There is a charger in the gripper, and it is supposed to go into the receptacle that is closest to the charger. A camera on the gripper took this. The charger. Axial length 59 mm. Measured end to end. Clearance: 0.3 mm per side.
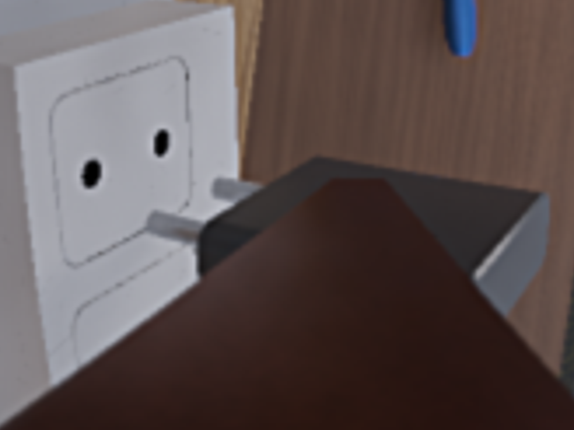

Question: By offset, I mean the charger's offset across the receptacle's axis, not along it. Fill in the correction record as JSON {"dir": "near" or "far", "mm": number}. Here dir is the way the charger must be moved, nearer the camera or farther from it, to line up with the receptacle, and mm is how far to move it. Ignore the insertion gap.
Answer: {"dir": "near", "mm": 8.8}

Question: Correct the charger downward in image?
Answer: No

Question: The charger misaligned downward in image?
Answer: Yes
